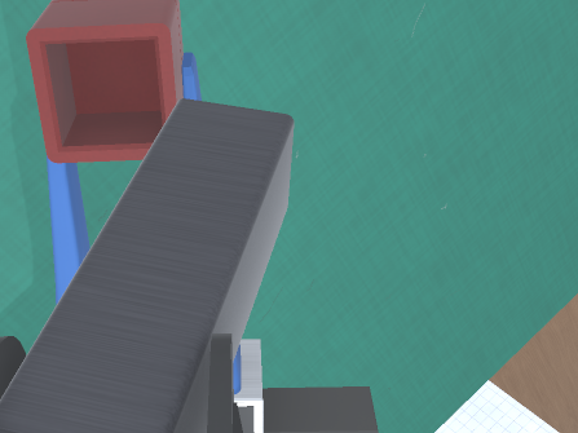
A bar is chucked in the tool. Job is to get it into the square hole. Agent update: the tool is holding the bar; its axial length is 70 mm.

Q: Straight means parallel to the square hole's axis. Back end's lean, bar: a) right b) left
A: b
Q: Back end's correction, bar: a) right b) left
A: a
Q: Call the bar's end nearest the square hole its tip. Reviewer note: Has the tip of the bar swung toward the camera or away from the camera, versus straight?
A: The tip has swung 14° toward the camera.
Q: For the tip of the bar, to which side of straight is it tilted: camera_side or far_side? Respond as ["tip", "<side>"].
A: ["tip", "camera_side"]
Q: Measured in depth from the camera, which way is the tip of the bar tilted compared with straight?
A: Toward the camera
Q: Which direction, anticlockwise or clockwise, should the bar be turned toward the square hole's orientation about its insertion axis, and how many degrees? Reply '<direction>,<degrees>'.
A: anticlockwise,5
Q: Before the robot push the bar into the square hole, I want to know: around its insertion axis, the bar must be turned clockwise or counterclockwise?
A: Counterclockwise
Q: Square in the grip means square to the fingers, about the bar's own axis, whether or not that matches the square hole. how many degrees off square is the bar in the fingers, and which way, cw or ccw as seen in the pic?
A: 2° cw
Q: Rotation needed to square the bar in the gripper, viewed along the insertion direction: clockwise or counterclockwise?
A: Counterclockwise
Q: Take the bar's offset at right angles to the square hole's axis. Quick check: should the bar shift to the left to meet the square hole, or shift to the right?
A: It should shift to the left.
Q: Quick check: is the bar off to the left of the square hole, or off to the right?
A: It's off to the right.
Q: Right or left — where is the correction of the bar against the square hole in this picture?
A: Left
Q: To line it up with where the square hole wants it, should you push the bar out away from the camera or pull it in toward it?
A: Push out
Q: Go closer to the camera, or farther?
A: Farther.
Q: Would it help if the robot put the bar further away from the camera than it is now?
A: Yes
